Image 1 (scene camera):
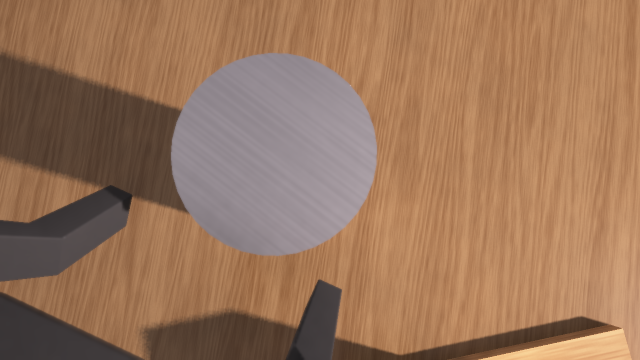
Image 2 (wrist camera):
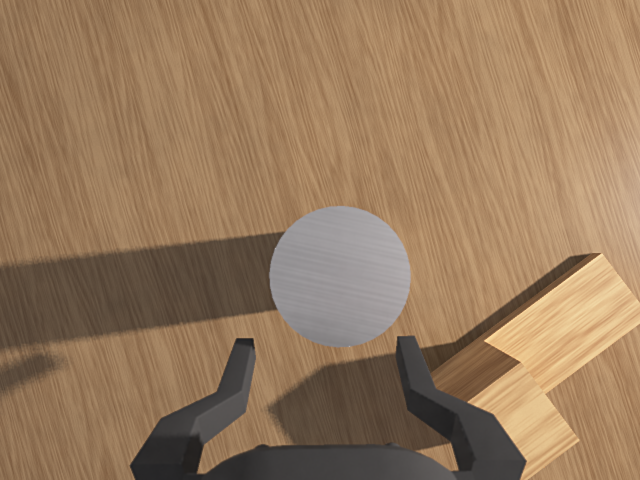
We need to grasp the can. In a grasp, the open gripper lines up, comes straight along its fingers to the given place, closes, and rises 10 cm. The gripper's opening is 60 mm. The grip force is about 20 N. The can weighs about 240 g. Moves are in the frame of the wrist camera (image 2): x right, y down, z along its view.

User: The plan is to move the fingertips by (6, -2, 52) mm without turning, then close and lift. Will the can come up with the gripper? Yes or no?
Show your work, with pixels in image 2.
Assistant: Open fingertips: (280, 319) and (389, 318)
Their height above the table: 61 mm
Way in: clear.
The fingers overlap it by 6 mm from their tips.
They meet a corner or a slope.
That's too steep for friction to hold.
Answer: No

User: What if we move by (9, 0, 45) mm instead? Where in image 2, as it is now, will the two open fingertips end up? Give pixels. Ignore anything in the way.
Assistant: (284, 325) and (396, 324)

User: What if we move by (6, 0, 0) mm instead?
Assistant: (269, 348) and (411, 346)
